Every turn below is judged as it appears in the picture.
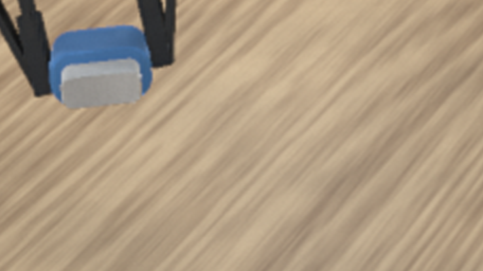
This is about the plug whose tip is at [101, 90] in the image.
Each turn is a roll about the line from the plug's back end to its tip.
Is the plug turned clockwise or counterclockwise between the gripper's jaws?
Clockwise
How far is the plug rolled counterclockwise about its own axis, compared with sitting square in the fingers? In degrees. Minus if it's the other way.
-9
